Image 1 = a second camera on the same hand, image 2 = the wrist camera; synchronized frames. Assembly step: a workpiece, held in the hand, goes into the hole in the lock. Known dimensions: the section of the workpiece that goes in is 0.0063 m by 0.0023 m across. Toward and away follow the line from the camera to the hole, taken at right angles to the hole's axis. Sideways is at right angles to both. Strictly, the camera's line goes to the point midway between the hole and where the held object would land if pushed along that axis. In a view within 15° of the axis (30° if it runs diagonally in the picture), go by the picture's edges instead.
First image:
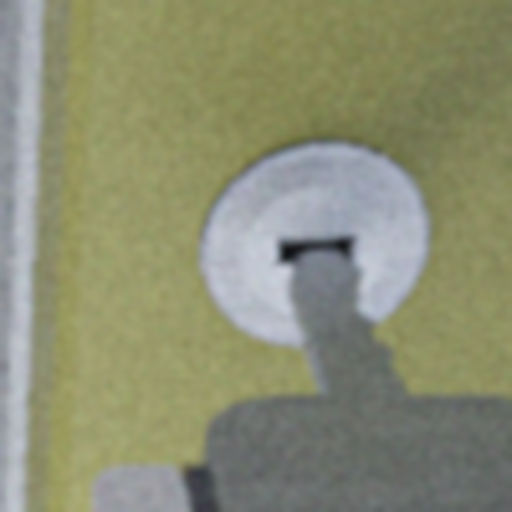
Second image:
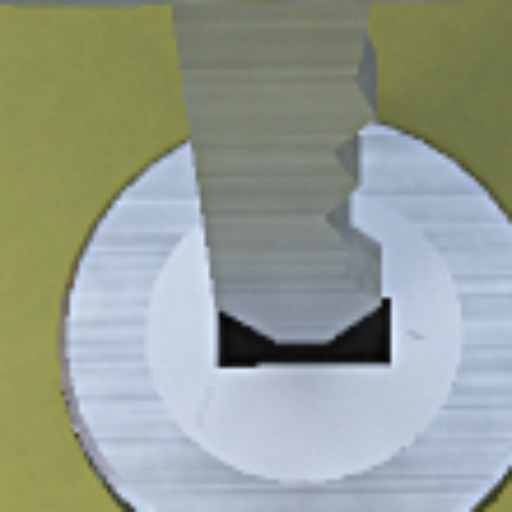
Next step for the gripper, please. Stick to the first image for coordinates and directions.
It's lined up and straight, so slide it straight in.
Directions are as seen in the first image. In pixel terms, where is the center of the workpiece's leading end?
(319, 263)
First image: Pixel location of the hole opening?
(316, 251)
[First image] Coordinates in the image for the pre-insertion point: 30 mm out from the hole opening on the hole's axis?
(385, 447)
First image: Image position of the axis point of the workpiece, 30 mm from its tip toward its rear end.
(389, 461)
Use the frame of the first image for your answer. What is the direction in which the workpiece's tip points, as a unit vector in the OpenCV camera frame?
[0.00, -0.59, 0.81]
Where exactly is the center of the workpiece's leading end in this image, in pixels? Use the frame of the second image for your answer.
(302, 312)
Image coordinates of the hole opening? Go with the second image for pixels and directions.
(304, 332)
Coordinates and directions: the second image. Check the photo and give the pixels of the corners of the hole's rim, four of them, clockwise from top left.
(217, 300), (390, 297), (391, 365), (217, 367)
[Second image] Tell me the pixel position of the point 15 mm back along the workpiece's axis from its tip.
(286, 102)
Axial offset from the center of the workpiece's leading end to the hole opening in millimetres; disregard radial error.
1.9 mm
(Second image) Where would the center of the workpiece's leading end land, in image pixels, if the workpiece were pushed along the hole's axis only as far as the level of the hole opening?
(304, 335)
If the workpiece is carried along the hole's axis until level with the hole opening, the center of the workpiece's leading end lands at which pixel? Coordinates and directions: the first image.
(315, 252)
